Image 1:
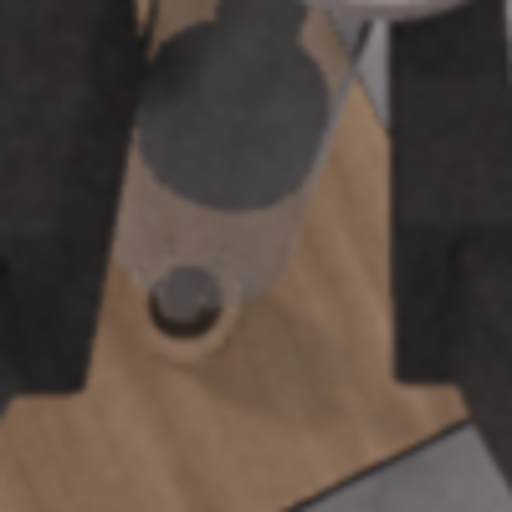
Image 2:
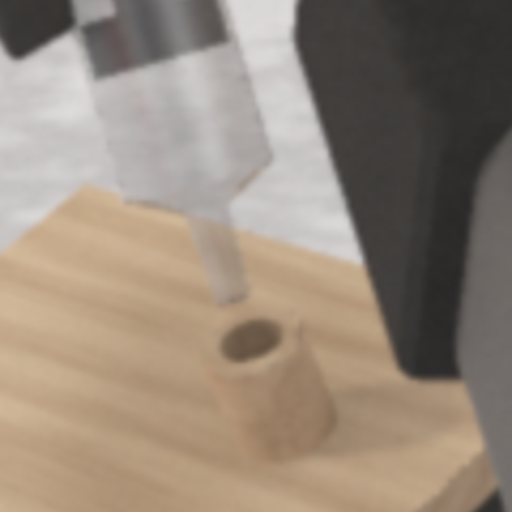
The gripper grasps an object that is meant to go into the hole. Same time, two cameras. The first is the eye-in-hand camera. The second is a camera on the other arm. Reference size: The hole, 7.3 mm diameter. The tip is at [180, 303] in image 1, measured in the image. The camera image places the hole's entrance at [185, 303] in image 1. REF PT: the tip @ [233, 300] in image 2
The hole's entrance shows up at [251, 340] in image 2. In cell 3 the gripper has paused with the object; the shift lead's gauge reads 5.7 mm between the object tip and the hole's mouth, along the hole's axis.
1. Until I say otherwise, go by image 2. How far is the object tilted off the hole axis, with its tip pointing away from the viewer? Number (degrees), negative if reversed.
-28
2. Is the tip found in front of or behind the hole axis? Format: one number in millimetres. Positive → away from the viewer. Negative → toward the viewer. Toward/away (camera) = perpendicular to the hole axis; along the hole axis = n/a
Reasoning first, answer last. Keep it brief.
Tip at [233, 300], hole at [251, 340]
Gap along the axis ≈ 5.7 mm
Pushed straight in, it lands at [250, 343]
Its miss has a component of 2.8 px toward the viewer
Scale that way ≈ 5.34 px/mm
Offset = 2.8 / 5.34 = 0.5 mm
=> -0.5
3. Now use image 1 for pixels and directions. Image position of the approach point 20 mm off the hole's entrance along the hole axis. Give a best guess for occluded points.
[178, 283]
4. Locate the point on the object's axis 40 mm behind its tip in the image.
[256, 27]
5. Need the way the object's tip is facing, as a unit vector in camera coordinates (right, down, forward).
[-0.27, 0.63, 0.73]
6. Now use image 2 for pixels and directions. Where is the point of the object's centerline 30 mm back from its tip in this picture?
[152, 26]
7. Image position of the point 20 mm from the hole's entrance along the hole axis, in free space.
[191, 187]
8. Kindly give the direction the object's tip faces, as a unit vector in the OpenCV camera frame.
[0.27, 0.96, -0.08]
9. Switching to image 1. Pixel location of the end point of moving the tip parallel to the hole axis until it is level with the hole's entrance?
[182, 308]
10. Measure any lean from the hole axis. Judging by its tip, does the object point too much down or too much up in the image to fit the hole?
down
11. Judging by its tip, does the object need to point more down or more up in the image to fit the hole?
up
